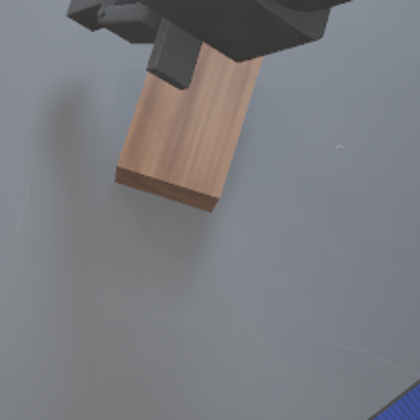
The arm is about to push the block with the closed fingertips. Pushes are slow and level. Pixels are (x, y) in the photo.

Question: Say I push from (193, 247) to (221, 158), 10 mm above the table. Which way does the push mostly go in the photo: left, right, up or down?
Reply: up

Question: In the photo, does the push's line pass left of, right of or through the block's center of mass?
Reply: Right of it

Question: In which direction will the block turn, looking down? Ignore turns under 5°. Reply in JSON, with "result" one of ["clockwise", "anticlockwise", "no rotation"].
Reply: {"result": "anticlockwise"}
